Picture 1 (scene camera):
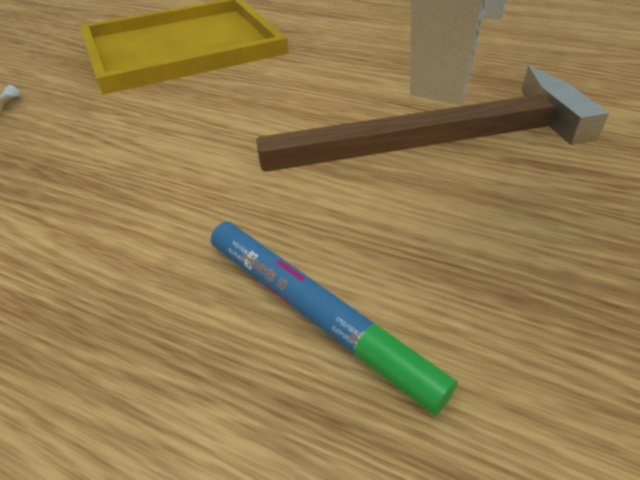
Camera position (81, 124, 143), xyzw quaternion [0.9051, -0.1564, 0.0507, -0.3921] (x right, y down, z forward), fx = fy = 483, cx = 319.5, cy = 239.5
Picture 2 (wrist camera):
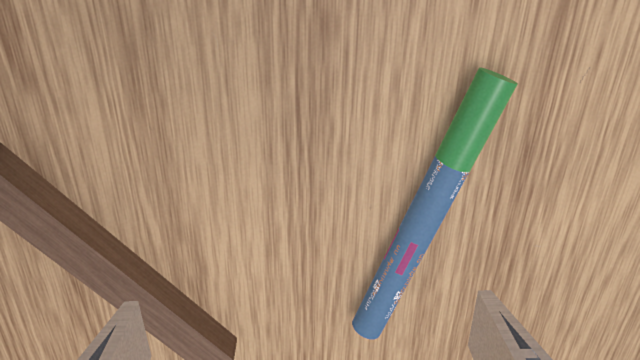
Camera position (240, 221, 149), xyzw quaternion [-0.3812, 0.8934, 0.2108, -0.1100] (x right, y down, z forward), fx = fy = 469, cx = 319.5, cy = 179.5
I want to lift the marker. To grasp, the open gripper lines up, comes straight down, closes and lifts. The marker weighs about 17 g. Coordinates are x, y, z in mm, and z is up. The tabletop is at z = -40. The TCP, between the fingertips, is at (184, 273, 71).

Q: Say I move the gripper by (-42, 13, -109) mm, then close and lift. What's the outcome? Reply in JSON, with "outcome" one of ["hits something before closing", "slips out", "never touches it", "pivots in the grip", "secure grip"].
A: {"outcome": "hits something before closing"}

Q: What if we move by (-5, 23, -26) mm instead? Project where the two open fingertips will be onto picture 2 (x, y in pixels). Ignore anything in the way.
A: (137, 312) and (388, 304)

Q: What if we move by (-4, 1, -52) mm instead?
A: (200, 217) and (425, 211)
